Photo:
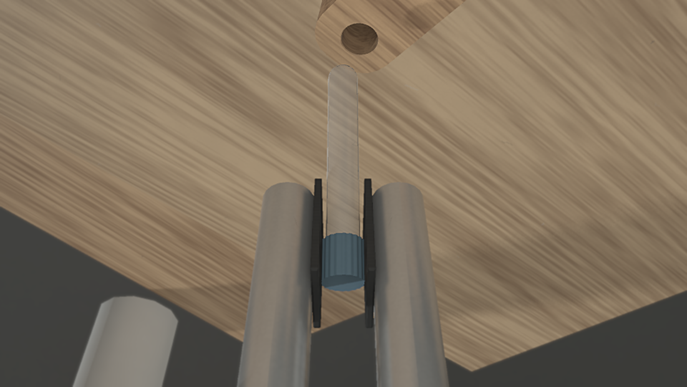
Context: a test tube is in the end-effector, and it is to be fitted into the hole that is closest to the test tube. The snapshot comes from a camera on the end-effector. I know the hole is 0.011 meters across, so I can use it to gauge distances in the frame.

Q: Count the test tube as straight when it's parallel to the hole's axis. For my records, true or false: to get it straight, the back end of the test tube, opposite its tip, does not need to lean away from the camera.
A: True
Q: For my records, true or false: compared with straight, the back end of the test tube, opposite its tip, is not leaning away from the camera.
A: False
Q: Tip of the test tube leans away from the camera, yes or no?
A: No
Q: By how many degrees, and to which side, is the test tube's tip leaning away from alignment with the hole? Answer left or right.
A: 8 degrees, left
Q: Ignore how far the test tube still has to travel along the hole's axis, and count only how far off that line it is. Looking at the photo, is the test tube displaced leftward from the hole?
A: Yes
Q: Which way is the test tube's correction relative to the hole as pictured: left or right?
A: Right
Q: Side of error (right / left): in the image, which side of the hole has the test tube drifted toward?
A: Left
